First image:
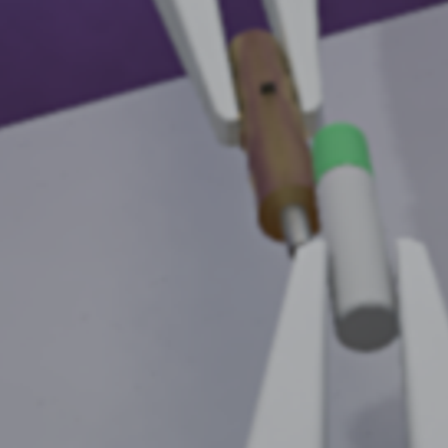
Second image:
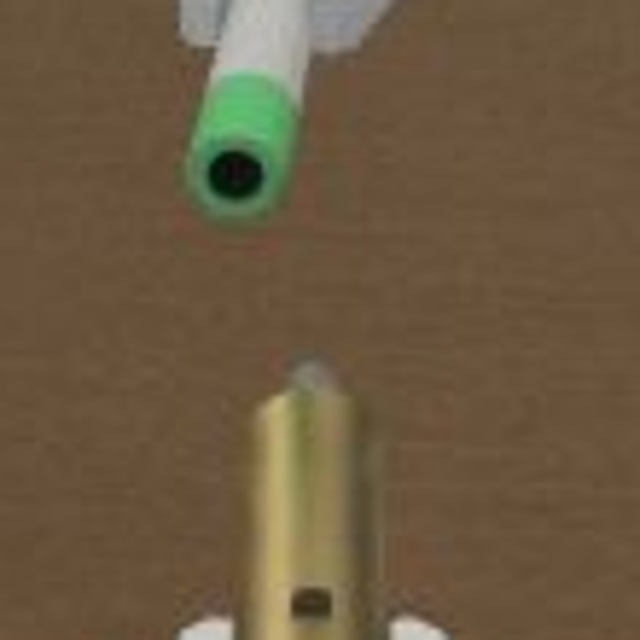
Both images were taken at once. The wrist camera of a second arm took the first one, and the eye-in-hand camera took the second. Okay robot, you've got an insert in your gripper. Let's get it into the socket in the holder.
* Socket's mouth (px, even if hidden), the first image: [339, 144]
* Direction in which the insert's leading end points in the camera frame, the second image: [0.05, -0.50, 0.86]

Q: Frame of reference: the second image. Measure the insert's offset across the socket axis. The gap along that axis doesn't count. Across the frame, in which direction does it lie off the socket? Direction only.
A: right
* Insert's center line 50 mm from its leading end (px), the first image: [259, 75]
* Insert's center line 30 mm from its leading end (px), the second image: [312, 620]
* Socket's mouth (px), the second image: [234, 176]

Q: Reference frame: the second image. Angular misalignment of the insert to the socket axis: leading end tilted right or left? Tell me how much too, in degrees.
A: Left, 4 degrees
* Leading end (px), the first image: [302, 252]
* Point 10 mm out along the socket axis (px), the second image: [219, 240]

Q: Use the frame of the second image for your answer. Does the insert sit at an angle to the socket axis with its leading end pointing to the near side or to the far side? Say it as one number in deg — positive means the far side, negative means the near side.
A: 1

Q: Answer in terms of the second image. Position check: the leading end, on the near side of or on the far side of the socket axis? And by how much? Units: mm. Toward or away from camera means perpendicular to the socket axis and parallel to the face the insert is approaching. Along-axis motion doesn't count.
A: Far side, 15.9 mm

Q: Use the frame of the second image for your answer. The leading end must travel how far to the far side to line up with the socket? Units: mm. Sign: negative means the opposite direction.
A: -15.9
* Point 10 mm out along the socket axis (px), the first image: [333, 105]
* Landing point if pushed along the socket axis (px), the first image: [302, 254]
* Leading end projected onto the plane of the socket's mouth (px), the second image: [311, 382]
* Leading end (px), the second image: [311, 384]
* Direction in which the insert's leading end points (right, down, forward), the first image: [0.13, 0.48, -0.87]

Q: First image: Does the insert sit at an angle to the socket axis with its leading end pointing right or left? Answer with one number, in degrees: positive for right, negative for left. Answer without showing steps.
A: 5

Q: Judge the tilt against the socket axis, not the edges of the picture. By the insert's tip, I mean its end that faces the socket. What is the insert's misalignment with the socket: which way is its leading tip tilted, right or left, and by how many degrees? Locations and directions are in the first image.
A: Right, 5 degrees
